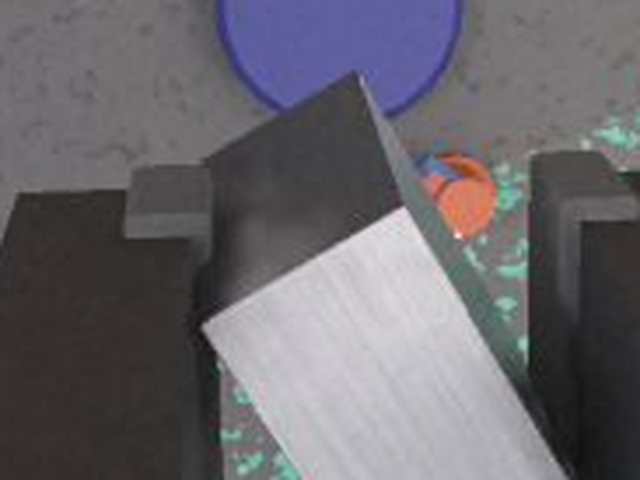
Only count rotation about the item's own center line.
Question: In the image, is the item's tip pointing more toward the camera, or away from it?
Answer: Away

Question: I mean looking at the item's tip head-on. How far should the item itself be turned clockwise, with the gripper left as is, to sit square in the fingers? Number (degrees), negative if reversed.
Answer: -29
